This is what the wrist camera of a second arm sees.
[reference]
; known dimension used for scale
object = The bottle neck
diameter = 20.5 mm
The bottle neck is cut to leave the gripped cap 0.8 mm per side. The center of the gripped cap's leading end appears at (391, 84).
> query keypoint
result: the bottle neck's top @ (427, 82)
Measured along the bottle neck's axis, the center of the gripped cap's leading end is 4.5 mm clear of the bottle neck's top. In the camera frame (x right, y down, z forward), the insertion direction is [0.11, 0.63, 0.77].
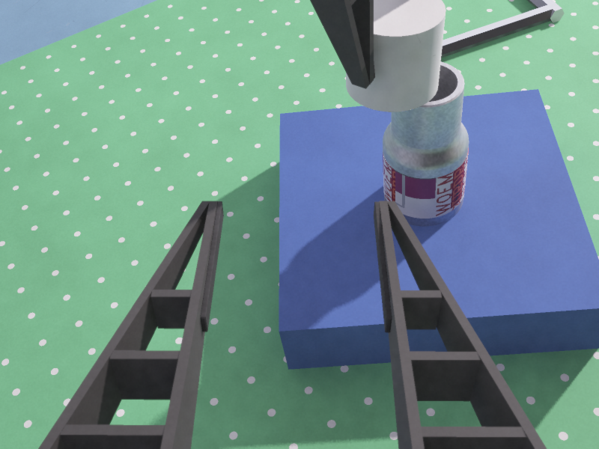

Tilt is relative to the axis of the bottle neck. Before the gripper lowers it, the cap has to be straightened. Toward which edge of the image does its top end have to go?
Left
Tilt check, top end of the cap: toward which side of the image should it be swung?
Left
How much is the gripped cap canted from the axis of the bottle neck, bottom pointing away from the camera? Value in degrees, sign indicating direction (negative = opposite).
-4.1
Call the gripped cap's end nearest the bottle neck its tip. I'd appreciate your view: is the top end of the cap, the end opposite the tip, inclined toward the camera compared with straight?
No
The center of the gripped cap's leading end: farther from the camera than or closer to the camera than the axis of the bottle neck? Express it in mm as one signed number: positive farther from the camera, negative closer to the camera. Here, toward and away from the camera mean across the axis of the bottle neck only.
-6.3
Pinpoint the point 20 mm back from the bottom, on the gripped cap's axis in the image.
(394, 18)
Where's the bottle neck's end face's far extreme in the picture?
(426, 60)
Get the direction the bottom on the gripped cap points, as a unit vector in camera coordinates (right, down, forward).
[0.06, 0.69, 0.73]
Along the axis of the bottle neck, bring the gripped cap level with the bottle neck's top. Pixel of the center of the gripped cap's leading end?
(391, 97)
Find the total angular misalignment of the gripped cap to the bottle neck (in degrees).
4.9 degrees
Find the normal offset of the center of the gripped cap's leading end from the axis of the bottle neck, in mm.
11.6 mm
